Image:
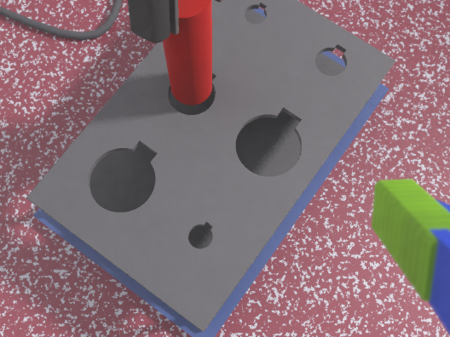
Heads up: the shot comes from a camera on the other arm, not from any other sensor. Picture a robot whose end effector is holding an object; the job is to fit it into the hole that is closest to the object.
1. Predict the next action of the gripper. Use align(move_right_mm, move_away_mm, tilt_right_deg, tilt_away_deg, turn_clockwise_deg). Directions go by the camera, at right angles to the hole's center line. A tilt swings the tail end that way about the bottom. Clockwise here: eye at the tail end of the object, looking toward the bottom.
align(-0.4, -0.9, 0, 0, 0)
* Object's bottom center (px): [191, 86]
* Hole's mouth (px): [191, 93]
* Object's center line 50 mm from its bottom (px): [187, 36]
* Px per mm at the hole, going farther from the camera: 1.6
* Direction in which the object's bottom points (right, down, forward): [0.00, 0.25, 0.97]
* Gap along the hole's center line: 7.1 mm
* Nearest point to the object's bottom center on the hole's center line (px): [191, 87]
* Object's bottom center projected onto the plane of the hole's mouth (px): [192, 91]
